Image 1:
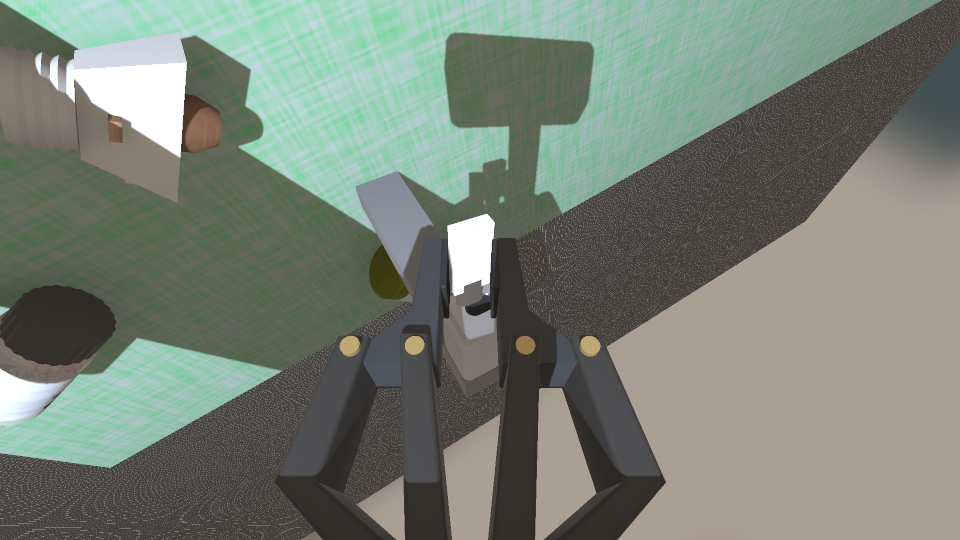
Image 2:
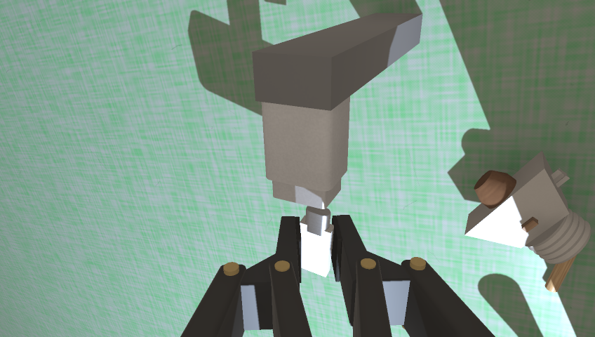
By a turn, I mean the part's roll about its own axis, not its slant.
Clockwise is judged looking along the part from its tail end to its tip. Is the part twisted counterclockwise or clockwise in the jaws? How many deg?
28 deg counterclockwise
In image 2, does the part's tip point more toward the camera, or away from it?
toward
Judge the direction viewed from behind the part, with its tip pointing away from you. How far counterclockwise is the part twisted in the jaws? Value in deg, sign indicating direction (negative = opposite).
28
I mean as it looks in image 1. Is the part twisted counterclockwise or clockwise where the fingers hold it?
counterclockwise
